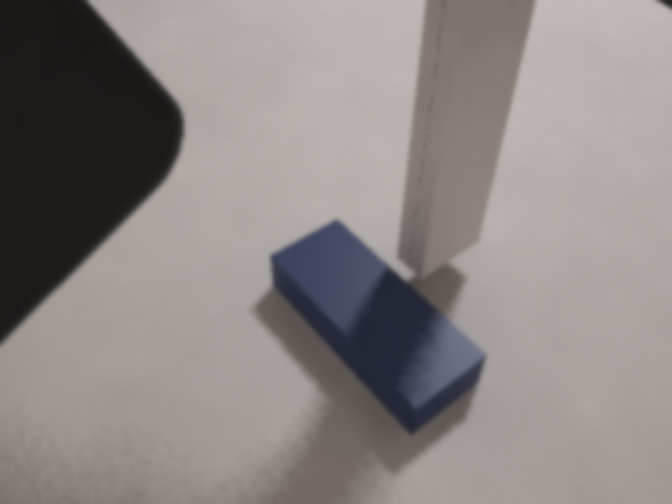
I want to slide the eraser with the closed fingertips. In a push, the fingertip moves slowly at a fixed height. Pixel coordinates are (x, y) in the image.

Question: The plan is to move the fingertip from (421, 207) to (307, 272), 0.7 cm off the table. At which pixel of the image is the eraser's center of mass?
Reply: (370, 316)

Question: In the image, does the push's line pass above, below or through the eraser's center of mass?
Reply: Above it

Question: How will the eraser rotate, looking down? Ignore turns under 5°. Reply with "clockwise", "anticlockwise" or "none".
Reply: anticlockwise
